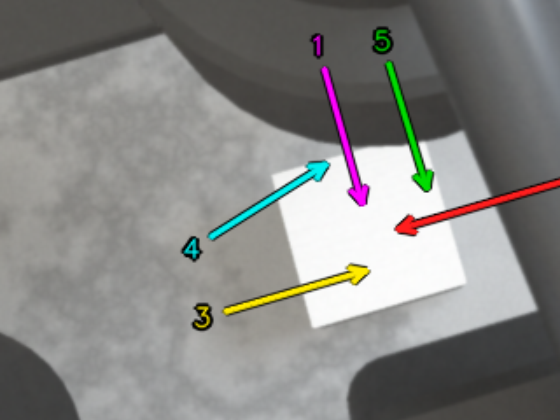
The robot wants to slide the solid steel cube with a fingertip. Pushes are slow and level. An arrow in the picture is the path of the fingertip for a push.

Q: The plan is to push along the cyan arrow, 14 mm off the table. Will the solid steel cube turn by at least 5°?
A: Yes
